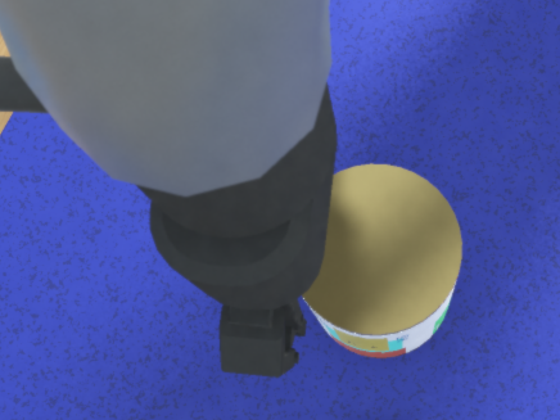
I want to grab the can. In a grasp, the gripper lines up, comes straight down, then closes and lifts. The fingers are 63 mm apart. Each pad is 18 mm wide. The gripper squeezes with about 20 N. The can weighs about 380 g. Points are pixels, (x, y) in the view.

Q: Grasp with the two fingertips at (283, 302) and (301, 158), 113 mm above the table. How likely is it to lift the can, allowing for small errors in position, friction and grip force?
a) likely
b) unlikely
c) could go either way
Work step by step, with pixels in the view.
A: Way in: clear.
Between the pads: nothing. They close 3 mm short of it.
Answer: b
